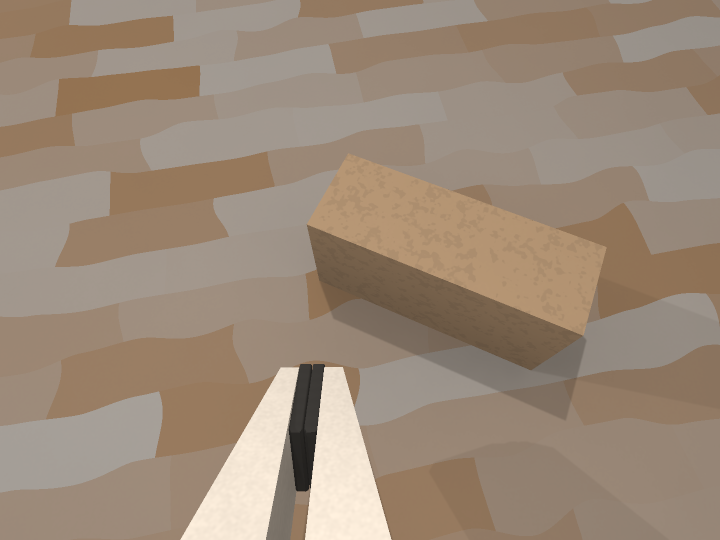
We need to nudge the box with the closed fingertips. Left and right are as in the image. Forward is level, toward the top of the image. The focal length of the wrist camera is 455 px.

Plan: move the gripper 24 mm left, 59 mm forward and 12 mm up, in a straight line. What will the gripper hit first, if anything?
Nothing
